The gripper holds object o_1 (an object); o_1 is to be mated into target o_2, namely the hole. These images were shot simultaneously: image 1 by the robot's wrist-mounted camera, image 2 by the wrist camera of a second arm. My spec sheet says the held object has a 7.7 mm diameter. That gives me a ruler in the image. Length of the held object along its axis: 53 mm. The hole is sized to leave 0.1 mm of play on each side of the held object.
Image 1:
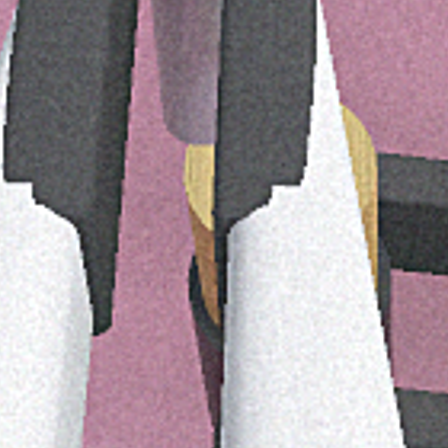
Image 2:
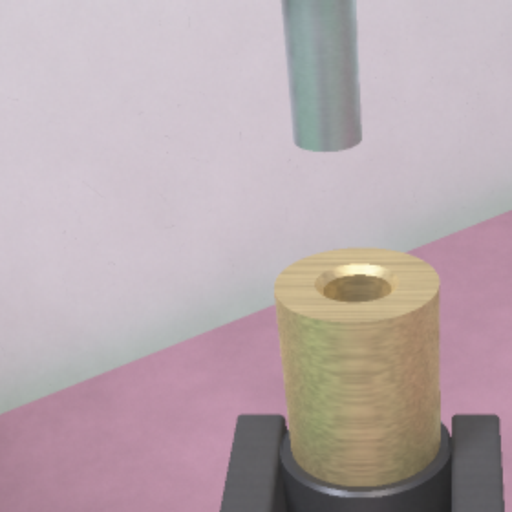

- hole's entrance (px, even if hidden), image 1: [280, 167]
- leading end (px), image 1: [204, 110]
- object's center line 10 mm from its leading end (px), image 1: [199, 46]
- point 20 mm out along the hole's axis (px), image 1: [270, 50]
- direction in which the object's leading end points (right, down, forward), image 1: [0.00, 0.67, 0.74]
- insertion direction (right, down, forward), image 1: [0.04, 0.66, 0.75]
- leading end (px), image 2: [327, 138]
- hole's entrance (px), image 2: [357, 282]
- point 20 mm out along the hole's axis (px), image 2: [347, 107]
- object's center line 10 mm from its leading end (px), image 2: [321, 46]
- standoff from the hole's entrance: 14.6 mm
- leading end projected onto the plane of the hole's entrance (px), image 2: [336, 259]
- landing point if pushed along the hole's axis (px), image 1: [215, 192]
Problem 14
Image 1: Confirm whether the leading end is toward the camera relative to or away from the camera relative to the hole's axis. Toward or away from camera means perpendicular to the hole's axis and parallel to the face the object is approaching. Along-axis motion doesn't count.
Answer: toward
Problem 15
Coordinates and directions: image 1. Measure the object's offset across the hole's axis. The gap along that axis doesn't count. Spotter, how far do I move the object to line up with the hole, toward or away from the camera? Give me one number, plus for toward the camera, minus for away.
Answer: -2.0 mm
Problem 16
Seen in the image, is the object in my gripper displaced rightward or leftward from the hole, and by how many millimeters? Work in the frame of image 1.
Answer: Leftward, 6.6 mm
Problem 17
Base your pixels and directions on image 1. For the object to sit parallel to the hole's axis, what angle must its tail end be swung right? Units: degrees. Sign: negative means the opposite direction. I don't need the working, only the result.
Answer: -2
